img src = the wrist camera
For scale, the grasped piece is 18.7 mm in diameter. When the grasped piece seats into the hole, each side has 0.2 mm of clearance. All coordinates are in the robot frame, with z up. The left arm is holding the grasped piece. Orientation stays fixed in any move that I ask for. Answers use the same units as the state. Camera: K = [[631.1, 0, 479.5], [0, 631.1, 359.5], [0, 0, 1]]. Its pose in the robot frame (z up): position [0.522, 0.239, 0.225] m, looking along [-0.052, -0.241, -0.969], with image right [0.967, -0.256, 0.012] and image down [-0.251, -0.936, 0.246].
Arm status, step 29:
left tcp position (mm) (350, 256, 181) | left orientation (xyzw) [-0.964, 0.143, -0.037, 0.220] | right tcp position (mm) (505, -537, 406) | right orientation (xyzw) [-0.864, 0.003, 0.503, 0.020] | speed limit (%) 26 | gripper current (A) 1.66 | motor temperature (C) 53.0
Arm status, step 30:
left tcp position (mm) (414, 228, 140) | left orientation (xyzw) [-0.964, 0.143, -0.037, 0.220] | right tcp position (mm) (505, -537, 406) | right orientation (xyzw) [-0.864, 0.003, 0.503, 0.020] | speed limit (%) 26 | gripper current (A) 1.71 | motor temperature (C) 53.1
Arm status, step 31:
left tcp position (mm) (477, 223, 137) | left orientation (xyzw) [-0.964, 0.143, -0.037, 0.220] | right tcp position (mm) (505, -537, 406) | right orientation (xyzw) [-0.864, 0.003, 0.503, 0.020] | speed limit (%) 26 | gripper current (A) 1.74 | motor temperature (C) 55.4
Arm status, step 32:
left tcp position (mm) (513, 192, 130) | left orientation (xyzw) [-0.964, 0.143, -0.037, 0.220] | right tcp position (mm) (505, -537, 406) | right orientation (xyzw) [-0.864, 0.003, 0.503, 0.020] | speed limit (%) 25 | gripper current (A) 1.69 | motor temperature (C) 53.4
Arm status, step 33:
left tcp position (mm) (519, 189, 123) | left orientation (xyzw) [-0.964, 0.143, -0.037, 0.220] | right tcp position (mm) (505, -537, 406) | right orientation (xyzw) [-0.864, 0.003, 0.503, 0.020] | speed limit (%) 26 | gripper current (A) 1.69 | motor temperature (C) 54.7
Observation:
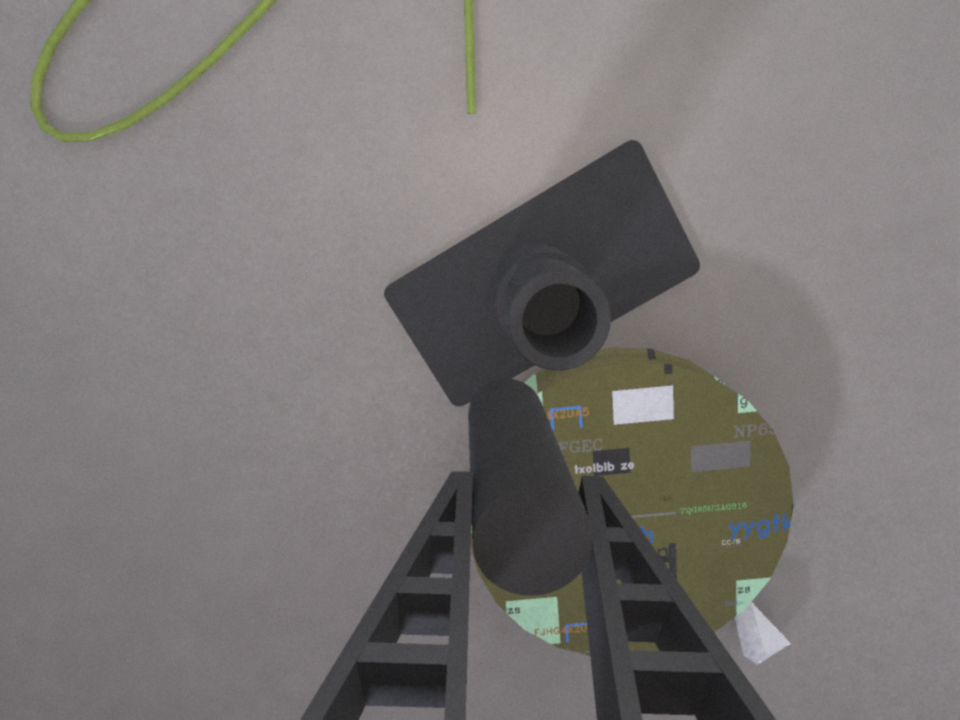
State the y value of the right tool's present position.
-537

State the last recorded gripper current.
1.69 A

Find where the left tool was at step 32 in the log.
(513, 192, 130)
